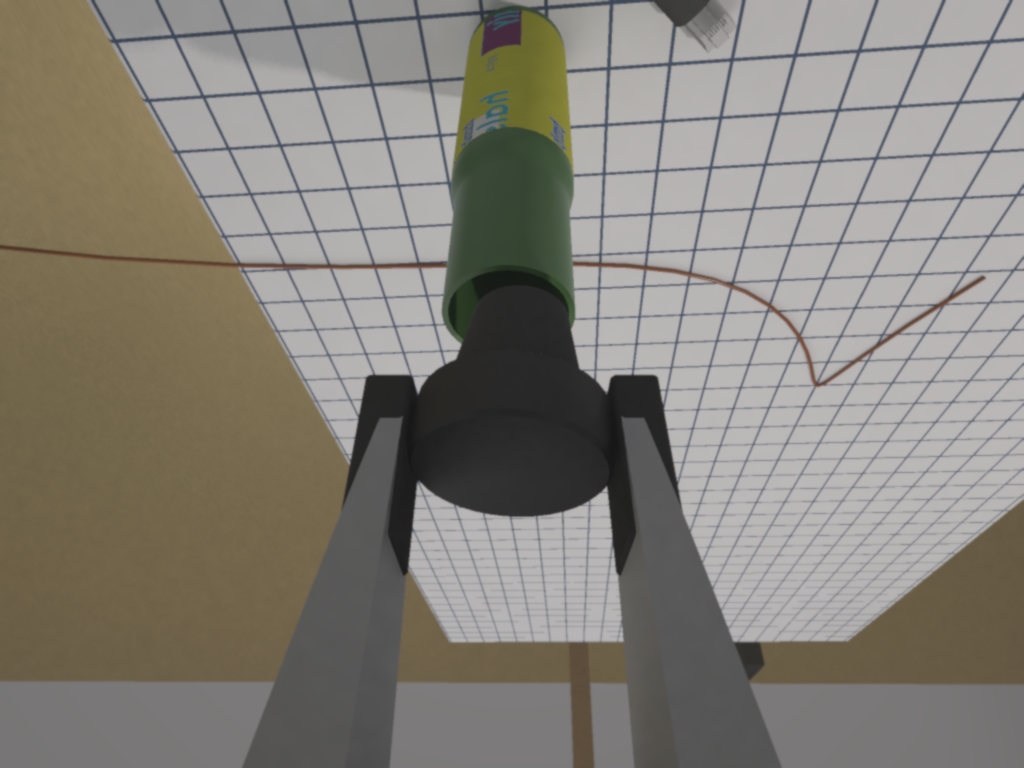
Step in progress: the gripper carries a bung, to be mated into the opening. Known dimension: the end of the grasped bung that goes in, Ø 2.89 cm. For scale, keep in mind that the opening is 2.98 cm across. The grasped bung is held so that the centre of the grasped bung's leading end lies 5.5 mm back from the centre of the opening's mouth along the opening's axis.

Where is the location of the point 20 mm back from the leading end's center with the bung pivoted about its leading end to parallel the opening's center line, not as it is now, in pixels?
(519, 388)

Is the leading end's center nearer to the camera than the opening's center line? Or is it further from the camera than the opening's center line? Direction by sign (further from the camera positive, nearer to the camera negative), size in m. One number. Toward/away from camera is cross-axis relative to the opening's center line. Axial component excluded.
-0.0041

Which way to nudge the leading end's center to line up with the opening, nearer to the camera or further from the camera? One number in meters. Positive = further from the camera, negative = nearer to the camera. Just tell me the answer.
+0.0041

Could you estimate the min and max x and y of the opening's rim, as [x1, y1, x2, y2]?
[448, 270, 569, 354]

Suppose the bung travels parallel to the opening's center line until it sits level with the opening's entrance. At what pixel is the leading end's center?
(521, 303)

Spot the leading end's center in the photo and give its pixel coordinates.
(520, 320)

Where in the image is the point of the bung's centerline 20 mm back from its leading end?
(515, 388)

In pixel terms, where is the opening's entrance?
(508, 315)

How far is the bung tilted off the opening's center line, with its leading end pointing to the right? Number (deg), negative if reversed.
+2

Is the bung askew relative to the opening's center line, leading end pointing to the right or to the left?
right

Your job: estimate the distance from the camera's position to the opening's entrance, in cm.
15.4 cm
